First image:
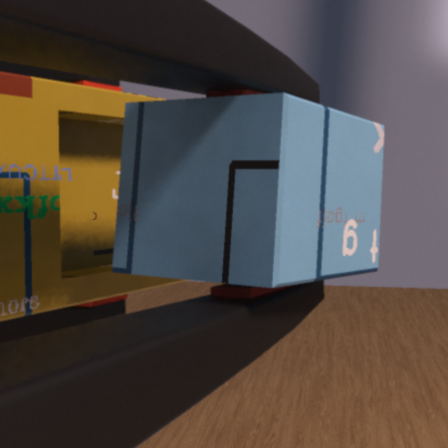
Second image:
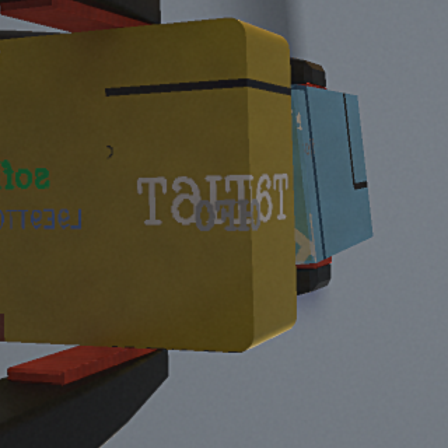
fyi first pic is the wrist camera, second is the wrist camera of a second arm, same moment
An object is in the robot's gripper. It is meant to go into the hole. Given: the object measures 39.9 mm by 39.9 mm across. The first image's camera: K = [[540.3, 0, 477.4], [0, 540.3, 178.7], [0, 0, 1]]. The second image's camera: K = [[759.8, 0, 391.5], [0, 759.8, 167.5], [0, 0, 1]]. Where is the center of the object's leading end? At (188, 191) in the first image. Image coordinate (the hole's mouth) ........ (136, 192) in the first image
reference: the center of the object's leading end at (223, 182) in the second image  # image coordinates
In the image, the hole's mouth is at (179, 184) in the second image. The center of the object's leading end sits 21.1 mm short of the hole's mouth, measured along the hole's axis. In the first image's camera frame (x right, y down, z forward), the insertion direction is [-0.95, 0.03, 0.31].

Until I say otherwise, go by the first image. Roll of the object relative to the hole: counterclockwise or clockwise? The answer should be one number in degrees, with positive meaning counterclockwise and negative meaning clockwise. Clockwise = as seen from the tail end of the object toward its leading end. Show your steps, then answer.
Across its leading end, its midline runs from (183, 262) to (193, 120)
Matched to the hole, that would run from (188, 262) to (189, 120)
So it's rolled about 4° clockwise
=> -4
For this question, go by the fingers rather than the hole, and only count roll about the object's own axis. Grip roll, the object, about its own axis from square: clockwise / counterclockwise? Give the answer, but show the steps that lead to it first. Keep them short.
Across its leading end, its midline runs from (183, 262) to (193, 120)
Square in the fingers, that would run from (188, 262) to (189, 120)
So it's rolled about 4° clockwise
=> Clockwise
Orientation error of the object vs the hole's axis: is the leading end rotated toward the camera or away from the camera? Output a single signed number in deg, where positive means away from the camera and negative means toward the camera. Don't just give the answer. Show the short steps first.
Leading end at (188, 191)
30 mm back along its center line: (278, 192)
If it were straight, that would be at (282, 188)
The difference has a component of 4.1 px toward the camera
At about 2.61 px/mm, that's 4.1 / 2.61 = 1.6 mm
Its tail end leans asin(1.6 / 30) = 3° that way, so its leading end points away from the camera
=> +3
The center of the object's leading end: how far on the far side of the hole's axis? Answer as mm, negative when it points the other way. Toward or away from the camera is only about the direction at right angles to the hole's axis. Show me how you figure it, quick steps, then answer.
Leading end at (188, 191), hole at (136, 192)
Gap along the axis ≈ 21.1 mm
Pushed straight in, it lands at (129, 192)
Its miss has a component of 7.2 px toward the camera
Scale that way ≈ 3.23 px/mm
Offset = 7.2 / 3.23 = 2.2 mm
=> -2.2
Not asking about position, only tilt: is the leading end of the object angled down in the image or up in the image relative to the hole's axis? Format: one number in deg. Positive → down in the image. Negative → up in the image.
-2
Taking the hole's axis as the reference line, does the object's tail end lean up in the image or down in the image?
Down
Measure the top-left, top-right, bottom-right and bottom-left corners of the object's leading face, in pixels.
(126, 106), (246, 131), (238, 258), (113, 268)
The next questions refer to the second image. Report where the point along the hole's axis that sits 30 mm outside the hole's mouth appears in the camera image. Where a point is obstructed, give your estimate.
(250, 181)
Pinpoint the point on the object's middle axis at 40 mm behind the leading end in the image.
(289, 174)
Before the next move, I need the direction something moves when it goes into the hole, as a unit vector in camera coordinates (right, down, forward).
[-0.30, 0.00, -0.95]
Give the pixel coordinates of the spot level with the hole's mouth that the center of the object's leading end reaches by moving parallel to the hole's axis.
(169, 185)
